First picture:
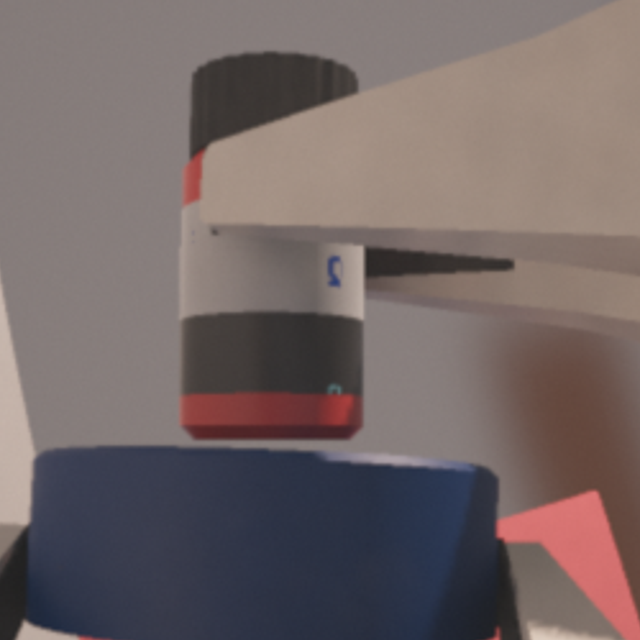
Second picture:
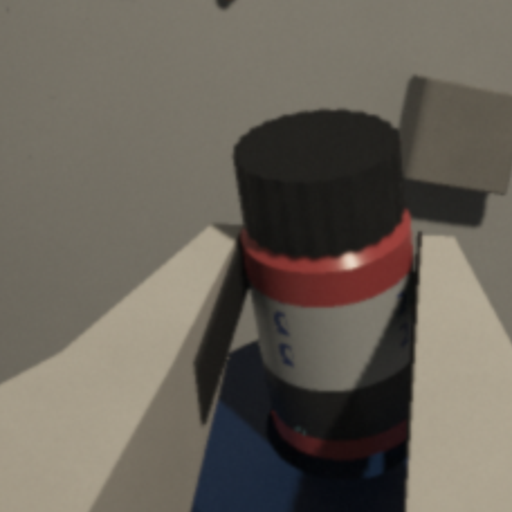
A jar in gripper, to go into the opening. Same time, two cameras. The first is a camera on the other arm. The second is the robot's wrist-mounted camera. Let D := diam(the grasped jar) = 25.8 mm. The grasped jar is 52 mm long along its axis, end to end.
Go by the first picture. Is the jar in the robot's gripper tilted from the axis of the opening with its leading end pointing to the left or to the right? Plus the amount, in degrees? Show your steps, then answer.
Leading end at (271, 440)
50 mm back along its center line: (274, 94)
If it were straight, that would be at (285, 104)
The difference has a component of 12.1 px to the left
At about 6.76 px/mm, that's 12.1 / 6.76 = 1.8 mm
Its back end leans asin(1.8 / 50) = 2° that way, so its leading end points to the right
So: 2° right

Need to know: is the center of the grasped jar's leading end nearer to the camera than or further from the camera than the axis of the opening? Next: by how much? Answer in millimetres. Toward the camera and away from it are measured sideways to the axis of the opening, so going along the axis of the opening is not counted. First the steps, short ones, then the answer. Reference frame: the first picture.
The first picture: leading end at (271, 440), opening at (257, 466)
The second picture: leading end at (350, 415), opening at (343, 425)
Let g be the gap along the axis, d the offset away from the first picture's camera, and s the offset to the right in the first picture
s ≈ 1.8 mm
In the first picture it looks 3.6 mm out along the axis: 1.0 g - 0.07 d = 3.6
In the second picture it looks 1.2 mm across the axis (right is positive): 0.97 d + 0.25 s = 1.2
Solving: g = 3.7 mm, d = 0.8 mm
So: 0.8 mm further

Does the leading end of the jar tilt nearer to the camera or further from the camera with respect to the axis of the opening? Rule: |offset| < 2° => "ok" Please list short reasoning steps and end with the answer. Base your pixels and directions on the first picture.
Leading end at (271, 440)
50 mm back along its center line: (274, 94)
If it were straight, that would be at (285, 104)
The difference has a component of 11.3 px nearer to the camera
At about 2.59 px/mm, that's 11.3 / 2.59 = 4.4 mm
Its back end leans asin(4.4 / 50) = 5° that way, so its leading end points further from the camera
So: Further
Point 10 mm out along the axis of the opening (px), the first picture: (260, 394)
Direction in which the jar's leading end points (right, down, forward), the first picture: [0.01, 0.99, -0.12]
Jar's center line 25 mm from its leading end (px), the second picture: (334, 298)
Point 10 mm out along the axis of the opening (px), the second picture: (342, 382)
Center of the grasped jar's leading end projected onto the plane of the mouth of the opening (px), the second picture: (350, 431)
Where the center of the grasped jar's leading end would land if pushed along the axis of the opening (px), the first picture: (270, 466)

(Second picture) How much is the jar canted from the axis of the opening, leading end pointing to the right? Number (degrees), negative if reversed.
5

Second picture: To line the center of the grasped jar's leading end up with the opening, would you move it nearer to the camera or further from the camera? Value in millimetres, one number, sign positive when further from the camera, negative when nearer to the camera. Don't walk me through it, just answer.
1.5

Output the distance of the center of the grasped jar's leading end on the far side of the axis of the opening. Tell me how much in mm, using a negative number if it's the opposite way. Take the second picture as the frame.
-1.5
